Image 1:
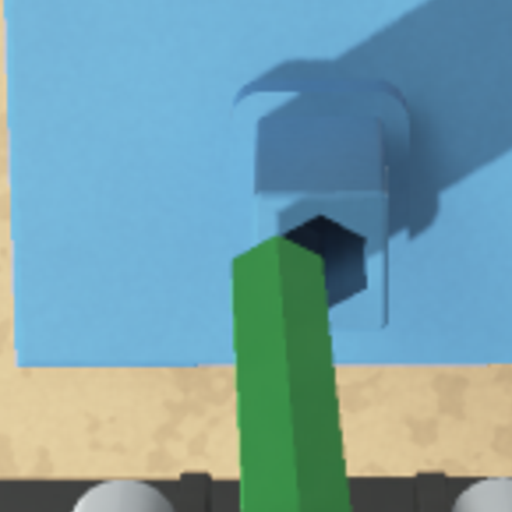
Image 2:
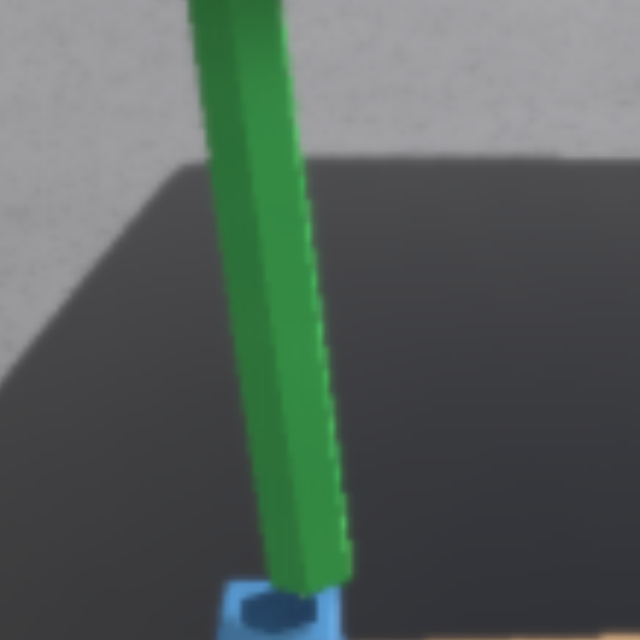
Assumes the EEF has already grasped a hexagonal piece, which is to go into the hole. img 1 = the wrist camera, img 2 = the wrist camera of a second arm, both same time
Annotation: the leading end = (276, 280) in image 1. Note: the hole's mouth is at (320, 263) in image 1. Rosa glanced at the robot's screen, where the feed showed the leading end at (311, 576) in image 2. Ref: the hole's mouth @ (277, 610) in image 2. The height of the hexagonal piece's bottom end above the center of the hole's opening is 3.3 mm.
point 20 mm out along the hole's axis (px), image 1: (322, 377)
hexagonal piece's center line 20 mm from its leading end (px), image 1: (286, 403)
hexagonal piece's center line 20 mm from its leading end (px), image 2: (281, 354)
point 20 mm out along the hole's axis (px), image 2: (254, 395)
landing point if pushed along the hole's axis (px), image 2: (314, 609)
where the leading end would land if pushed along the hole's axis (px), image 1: (277, 263)
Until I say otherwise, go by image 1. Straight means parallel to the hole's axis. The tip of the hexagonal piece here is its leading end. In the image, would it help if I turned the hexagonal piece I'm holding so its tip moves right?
Yes
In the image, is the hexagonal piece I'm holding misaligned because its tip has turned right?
No
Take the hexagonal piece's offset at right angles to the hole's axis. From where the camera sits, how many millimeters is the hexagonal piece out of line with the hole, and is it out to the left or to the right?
3.1 mm, to the left
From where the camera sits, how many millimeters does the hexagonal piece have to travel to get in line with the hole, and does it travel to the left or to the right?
3.1 mm, to the right
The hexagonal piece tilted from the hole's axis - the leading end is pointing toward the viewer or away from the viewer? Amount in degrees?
1 degree toward
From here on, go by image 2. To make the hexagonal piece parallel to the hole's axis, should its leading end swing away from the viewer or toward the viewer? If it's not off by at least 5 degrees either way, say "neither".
neither
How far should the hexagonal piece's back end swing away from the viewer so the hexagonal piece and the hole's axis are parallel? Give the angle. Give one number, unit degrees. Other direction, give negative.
-1
